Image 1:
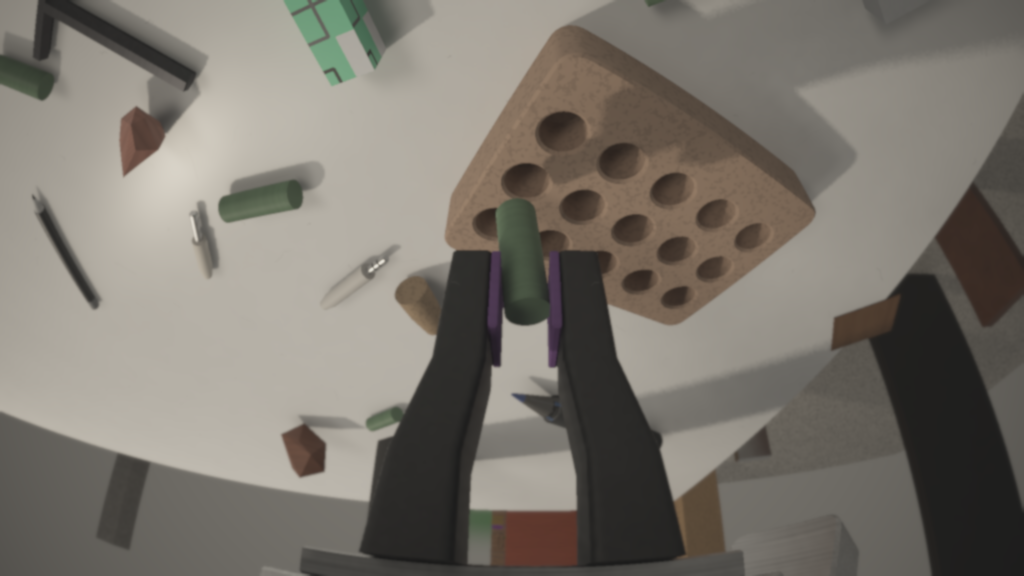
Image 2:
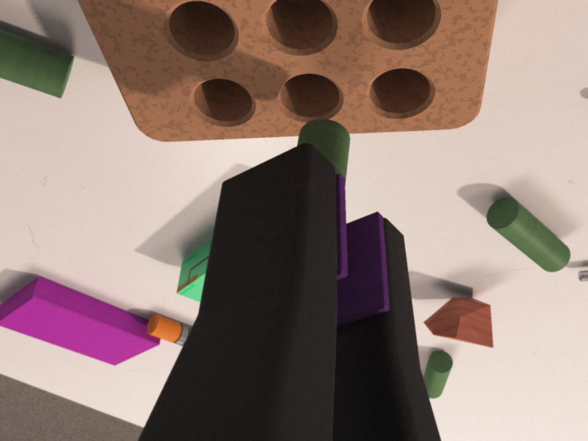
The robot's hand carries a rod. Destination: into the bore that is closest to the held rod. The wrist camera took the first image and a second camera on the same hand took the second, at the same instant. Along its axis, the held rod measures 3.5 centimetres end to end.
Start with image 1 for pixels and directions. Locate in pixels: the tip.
[515, 213]
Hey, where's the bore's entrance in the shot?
[526, 182]
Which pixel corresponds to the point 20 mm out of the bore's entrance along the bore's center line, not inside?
[526, 230]
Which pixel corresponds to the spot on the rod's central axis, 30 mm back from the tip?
[526, 295]
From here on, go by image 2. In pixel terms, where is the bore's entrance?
[309, 99]
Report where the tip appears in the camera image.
[324, 138]
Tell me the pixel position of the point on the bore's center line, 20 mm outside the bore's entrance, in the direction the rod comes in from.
[306, 165]
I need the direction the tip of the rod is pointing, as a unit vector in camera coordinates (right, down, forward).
[0.13, -0.77, 0.63]
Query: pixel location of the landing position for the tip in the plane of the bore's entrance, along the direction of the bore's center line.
[325, 103]
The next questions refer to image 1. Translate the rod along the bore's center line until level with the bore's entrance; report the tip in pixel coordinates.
[516, 188]
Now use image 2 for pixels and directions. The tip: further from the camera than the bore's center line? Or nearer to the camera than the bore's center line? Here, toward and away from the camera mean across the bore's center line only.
Further
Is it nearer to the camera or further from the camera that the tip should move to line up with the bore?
Nearer
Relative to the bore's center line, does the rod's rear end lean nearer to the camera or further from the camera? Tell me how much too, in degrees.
Nearer, 4°
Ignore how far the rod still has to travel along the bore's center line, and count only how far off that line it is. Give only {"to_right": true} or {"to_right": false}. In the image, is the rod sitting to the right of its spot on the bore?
{"to_right": true}
